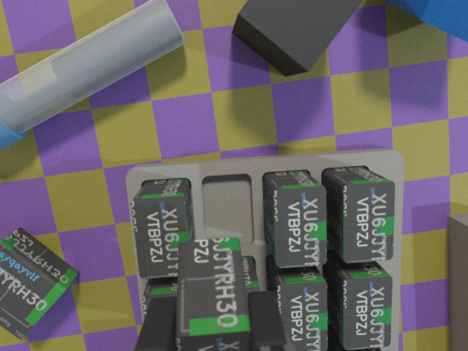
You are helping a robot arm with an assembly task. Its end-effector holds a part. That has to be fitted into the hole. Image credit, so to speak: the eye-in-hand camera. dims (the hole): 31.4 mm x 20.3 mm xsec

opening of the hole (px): (228, 211)
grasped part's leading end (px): (211, 271)
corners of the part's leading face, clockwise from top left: (177, 241), (239, 236), (240, 296), (186, 301)
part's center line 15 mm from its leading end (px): (213, 311)
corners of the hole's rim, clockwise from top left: (201, 176), (251, 173), (254, 245), (206, 249)
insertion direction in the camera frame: [-0.05, -0.21, 0.98]
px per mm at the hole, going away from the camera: 2.3
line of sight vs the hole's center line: 16.7°
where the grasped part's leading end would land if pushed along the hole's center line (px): (211, 229)
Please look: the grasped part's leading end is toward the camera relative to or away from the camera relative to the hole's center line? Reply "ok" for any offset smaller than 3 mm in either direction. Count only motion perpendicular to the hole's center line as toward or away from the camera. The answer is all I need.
away
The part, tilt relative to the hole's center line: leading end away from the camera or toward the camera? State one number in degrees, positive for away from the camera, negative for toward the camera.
-26.2
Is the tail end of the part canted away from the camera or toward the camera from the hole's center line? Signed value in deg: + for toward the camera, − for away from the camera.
-26.2
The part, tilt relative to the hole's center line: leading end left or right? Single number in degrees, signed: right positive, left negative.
-0.7
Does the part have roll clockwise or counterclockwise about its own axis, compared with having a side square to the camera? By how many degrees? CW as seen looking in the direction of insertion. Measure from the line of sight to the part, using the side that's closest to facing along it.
counterclockwise, 1.0°
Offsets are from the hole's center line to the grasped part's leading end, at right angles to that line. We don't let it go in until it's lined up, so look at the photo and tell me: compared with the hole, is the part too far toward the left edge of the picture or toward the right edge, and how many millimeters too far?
Toward the left edge, 7.7 mm
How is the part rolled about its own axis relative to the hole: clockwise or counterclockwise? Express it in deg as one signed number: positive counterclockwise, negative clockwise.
-0.5
